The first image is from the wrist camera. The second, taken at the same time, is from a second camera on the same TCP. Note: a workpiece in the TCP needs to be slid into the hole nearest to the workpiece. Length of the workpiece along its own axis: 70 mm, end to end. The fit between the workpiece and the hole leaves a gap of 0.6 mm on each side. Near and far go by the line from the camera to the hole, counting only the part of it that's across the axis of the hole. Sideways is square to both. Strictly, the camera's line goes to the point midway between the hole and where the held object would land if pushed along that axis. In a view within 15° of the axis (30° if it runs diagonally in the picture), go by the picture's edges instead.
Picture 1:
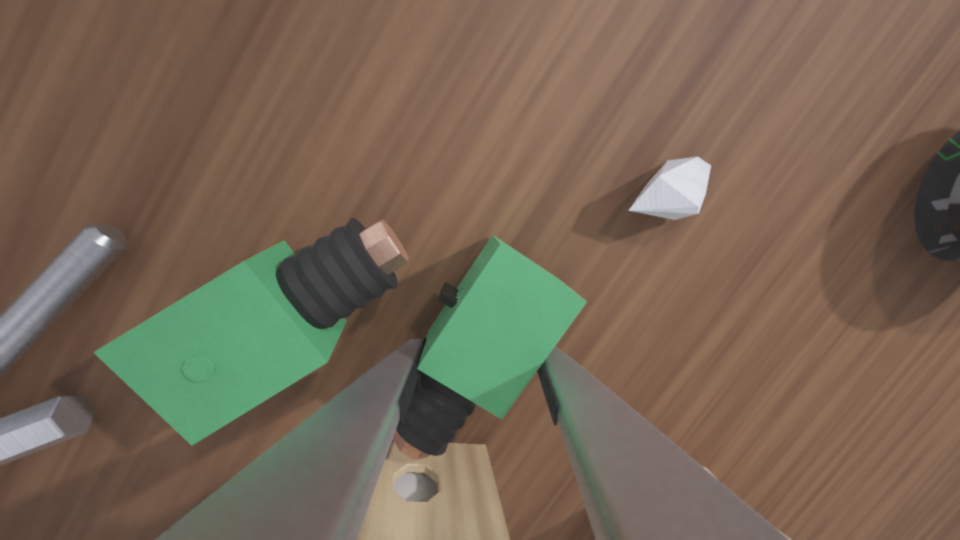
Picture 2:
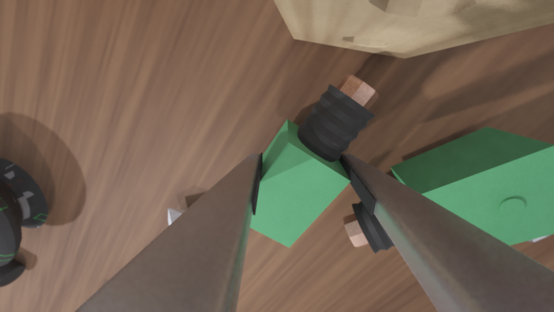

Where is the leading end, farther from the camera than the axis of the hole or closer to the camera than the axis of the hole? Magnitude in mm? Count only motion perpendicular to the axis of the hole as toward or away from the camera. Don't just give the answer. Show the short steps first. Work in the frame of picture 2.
Picture 2: leading end at (363, 84), hole at (364, 42)
Picture 1: leading end at (410, 442), hole at (416, 481)
Let g be the gap along the axis, d the offset away from picture 2's camera, and s the offset to the right in picture 2
s ≈ 3.7 mm
In picture 2 it looks 13.6 mm out along the axis: 0.99 g + 0.17 d = 13.6
In picture 1 it looks 10.6 mm out along the axis: 0.73 g + 0.64 d - 0.22 s = 10.6
Solving: g = 13.3 mm, d = 2.7 mm
Answer: Farther, 2.7 mm
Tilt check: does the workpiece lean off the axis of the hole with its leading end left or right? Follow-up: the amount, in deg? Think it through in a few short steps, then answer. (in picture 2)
Leading end at (363, 84)
50 mm back along its center line: (288, 180)
If it were straight, that would be at (328, 197)
The difference has a component of 42.6 px left
At about 2.23 px/mm, that's 42.6 / 2.23 = 19.1 mm
Its rear end leans asin(19.1 / 50) = 22° that way, so its leading end points right
Answer: Right, 22°
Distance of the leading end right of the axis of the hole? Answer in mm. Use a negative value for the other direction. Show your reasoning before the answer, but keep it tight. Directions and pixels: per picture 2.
Leading end at (363, 84), hole at (364, 42)
Gap along the axis ≈ 13.3 mm
Pushed straight in, it lands at (375, 45)
Its miss has a component of 11.1 px right
Scale that way ≈ 2.99 px/mm
Offset = 11.1 / 2.99 = 3.7 mm
Answer: 3.7
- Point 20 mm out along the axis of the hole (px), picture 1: (426, 429)
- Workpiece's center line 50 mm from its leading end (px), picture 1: (496, 318)
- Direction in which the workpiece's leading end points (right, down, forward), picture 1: [-0.55, 0.83, 0.11]
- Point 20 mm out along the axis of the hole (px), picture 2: (347, 100)
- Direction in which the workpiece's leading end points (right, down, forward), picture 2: [0.54, -0.76, -0.35]
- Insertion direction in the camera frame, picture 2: [0.18, -0.92, -0.35]
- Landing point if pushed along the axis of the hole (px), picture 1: (404, 477)
